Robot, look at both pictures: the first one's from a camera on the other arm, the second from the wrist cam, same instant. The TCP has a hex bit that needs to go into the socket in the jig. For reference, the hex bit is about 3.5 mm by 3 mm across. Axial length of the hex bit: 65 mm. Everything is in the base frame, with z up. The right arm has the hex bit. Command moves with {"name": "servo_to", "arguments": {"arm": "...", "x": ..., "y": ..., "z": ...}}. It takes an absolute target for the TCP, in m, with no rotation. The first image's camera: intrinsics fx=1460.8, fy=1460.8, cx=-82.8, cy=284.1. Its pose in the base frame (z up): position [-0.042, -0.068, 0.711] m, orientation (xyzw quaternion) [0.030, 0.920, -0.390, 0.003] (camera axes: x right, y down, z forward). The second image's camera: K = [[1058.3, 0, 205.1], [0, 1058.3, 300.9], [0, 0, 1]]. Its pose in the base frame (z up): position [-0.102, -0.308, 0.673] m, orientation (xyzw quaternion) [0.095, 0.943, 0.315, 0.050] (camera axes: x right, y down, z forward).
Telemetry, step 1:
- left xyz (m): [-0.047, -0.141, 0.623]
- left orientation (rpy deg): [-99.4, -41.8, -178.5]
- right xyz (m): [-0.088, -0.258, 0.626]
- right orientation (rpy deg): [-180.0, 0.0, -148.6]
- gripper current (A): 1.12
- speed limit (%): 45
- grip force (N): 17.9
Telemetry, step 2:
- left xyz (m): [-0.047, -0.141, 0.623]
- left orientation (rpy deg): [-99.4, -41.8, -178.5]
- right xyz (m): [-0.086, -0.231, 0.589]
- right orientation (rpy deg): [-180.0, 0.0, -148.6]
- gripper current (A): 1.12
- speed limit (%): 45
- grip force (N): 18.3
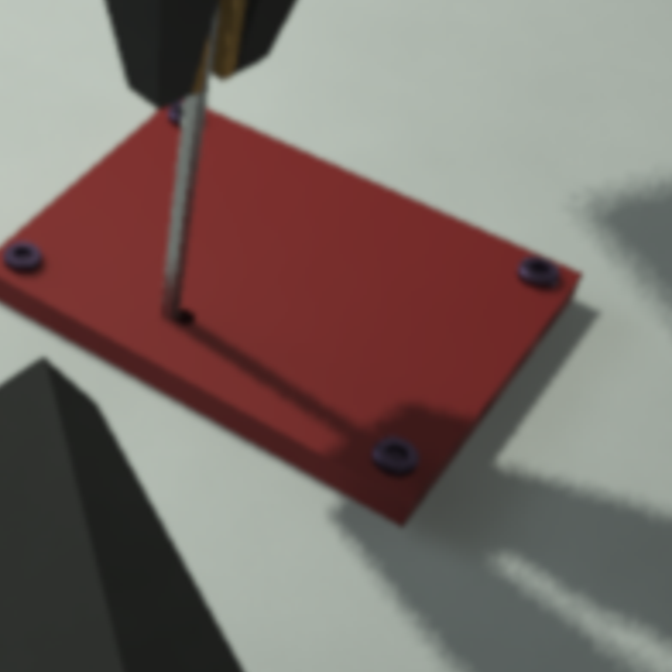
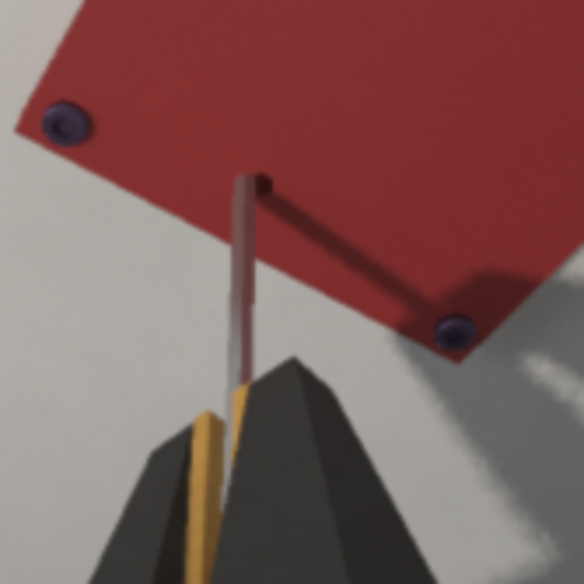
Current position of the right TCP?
[-0.086, -0.231, 0.589]
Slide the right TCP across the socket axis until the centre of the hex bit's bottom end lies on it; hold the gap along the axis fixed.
{"name": "servo_to", "arguments": {"arm": "right", "x": -0.088, "y": -0.230, "z": 0.589}}
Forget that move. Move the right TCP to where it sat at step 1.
{"name": "servo_to", "arguments": {"arm": "right", "x": -0.088, "y": -0.258, "z": 0.626}}
